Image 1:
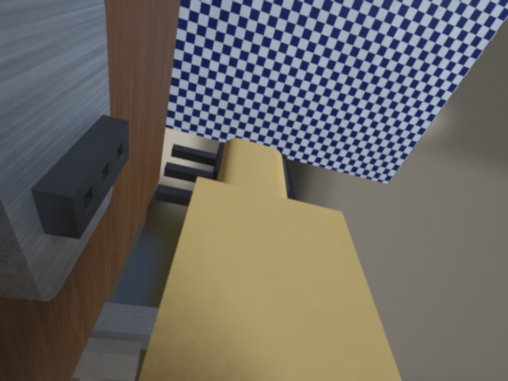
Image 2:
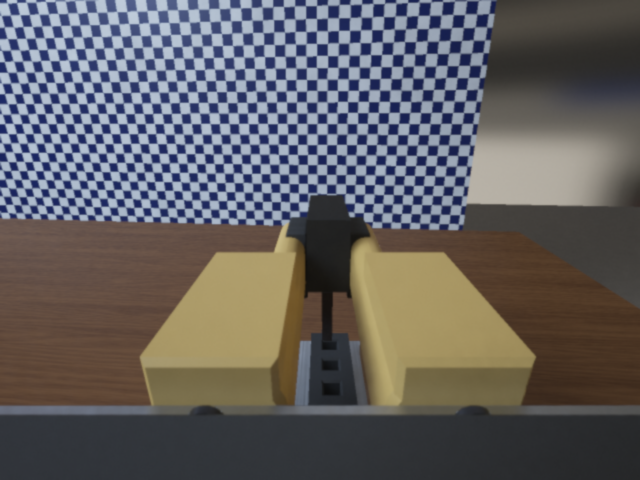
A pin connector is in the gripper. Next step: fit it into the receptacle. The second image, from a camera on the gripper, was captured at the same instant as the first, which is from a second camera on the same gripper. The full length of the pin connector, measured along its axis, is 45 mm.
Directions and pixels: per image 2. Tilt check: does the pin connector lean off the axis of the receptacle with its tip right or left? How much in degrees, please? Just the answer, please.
0°

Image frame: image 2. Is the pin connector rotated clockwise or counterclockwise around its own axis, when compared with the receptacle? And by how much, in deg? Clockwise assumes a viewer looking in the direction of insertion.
0°

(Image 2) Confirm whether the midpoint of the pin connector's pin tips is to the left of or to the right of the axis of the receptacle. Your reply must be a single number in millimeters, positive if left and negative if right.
+2

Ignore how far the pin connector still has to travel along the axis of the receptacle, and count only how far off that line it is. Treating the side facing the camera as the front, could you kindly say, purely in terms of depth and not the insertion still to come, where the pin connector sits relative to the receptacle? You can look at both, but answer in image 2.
Behind it

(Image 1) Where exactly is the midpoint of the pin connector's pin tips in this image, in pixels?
[165, 168]

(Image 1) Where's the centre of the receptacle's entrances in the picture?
[107, 172]

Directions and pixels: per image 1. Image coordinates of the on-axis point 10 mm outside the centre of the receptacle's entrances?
[140, 179]

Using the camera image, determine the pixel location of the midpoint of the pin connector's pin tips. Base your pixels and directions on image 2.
[326, 319]

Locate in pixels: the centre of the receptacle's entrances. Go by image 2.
[331, 363]

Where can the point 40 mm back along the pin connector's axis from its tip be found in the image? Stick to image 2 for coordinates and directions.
[327, 218]

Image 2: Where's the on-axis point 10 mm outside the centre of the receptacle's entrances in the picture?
[331, 342]

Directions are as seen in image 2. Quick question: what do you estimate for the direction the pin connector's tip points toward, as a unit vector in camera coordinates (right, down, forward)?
[0.00, 0.95, 0.32]

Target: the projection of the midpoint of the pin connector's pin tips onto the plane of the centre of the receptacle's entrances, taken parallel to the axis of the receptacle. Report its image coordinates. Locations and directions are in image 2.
[326, 353]

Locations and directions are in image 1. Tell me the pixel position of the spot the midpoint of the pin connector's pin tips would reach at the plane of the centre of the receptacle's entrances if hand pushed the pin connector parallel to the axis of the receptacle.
[114, 157]
